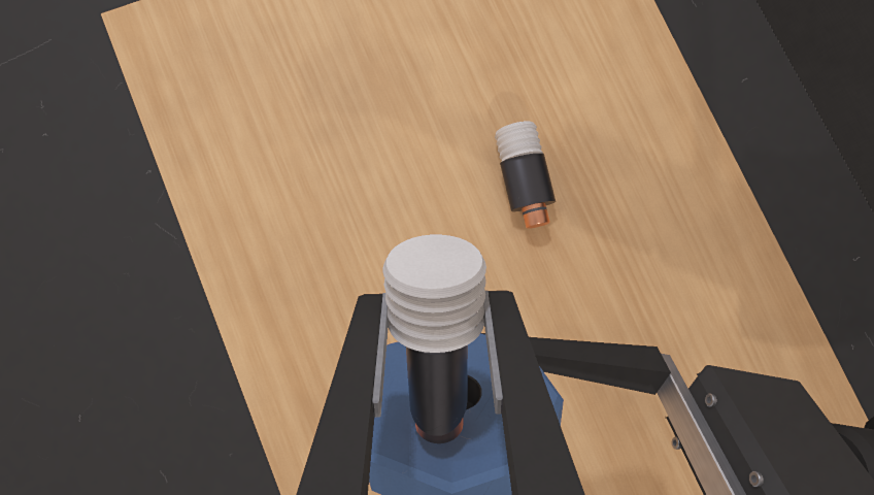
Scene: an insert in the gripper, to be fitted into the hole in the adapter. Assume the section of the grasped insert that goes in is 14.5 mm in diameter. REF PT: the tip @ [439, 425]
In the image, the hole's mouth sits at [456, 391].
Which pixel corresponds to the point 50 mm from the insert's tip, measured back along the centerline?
[435, 293]
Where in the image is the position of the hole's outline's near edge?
[456, 410]
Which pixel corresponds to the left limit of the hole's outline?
[431, 391]
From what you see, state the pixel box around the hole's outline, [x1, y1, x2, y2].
[431, 373, 480, 410]
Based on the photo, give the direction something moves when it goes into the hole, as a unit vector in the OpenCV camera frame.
[0.02, 0.84, 0.54]
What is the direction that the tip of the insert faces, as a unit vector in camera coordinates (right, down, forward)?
[0.02, 0.84, 0.54]
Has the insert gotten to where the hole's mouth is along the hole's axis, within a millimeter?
Yes
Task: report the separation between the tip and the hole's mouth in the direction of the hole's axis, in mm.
0.2 mm
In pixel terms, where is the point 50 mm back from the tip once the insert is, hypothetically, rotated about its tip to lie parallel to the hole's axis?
[435, 293]
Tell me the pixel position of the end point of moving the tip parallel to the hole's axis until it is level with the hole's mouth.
[439, 425]
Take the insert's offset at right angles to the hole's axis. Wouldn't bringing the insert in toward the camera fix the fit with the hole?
No
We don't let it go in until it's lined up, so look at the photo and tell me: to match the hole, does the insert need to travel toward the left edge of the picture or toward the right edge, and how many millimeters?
Toward the right edge, 5.4 mm
